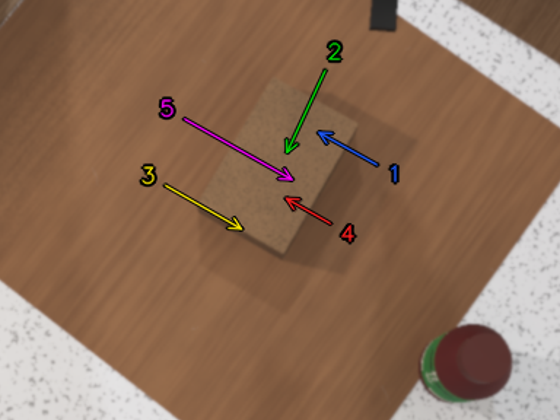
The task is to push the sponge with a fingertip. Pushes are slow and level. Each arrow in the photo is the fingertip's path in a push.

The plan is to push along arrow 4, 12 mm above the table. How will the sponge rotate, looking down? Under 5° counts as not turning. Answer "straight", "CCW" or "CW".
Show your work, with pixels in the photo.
The push goes from [330, 223] to [286, 198].
In the photo, it goes mostly left.
The center of mass is at [277, 168].
The push's line passes below the center of mass.
Pushing left, below the center of mass, turns it clockwise.
Answer: CW
